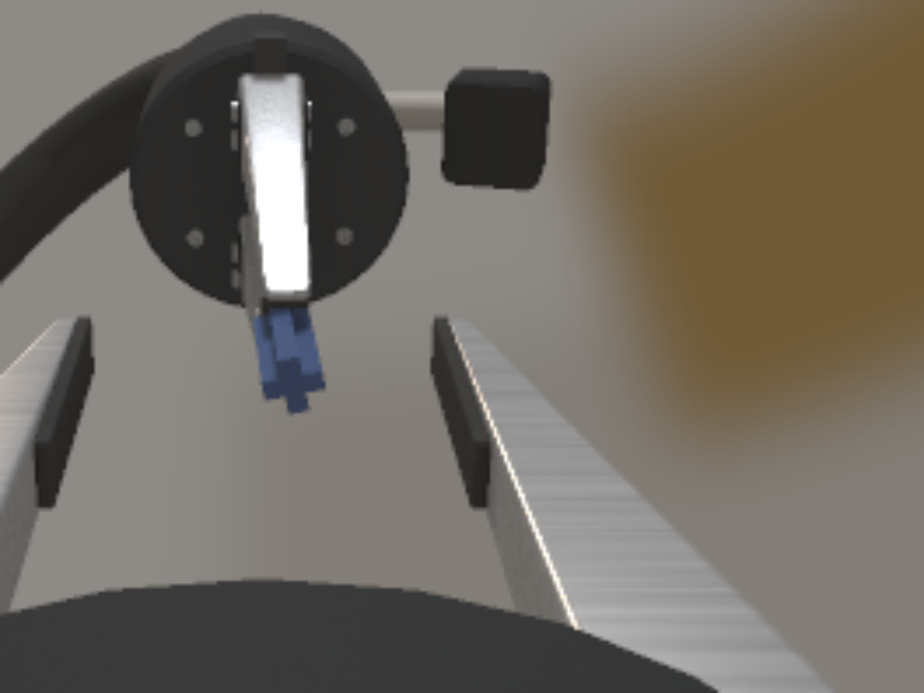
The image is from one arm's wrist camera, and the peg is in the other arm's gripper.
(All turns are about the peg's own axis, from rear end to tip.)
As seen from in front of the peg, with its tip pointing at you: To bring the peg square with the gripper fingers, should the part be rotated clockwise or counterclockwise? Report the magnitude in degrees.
Clockwise, 11°
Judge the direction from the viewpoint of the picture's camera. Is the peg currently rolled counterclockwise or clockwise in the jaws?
Counterclockwise
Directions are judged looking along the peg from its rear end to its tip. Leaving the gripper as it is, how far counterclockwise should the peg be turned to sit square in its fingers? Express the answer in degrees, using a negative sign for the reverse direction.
11
